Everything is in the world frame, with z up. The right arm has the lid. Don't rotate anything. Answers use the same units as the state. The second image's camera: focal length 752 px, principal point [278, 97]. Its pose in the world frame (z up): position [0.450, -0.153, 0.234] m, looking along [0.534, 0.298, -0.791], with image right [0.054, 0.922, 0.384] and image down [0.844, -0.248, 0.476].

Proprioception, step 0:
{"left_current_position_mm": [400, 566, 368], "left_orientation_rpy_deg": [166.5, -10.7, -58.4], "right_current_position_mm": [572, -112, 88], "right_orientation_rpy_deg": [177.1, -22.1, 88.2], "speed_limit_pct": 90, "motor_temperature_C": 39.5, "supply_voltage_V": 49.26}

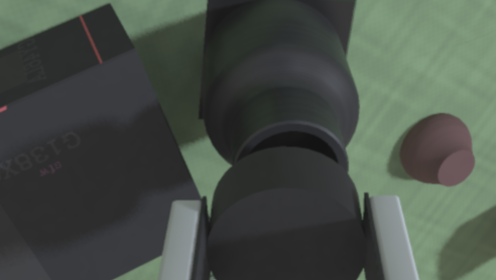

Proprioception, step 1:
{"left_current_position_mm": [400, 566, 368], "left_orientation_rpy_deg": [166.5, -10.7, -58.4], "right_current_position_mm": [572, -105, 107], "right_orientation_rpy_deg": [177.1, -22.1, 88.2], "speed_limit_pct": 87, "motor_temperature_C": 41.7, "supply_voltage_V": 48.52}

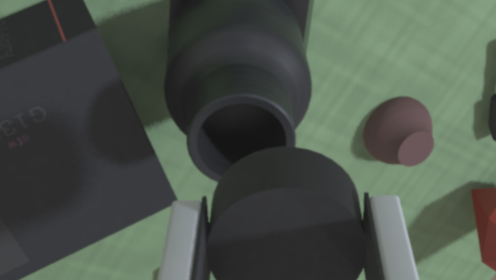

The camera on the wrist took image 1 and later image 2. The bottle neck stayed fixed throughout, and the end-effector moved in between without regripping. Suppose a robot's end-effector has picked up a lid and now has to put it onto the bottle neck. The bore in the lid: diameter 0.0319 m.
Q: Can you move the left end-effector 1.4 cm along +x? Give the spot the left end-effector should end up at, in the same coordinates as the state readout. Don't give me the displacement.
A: [414, 566, 368]
